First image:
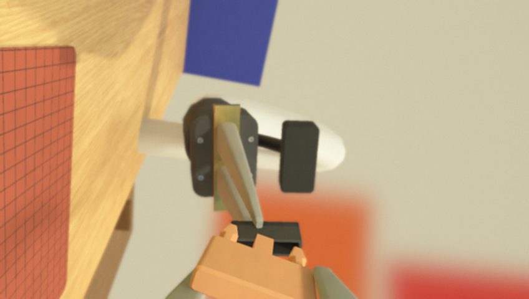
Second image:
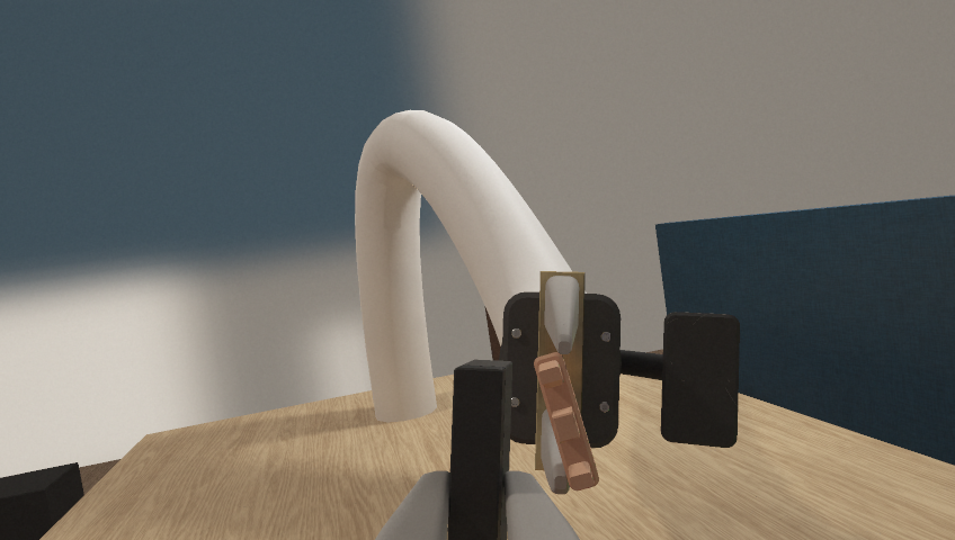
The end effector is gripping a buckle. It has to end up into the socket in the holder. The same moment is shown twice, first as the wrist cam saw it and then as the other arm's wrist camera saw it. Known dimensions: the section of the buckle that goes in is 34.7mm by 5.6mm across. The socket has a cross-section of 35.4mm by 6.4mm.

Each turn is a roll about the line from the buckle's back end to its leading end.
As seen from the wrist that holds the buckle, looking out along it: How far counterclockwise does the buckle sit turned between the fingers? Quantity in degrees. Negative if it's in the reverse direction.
-18
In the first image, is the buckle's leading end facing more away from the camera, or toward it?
away
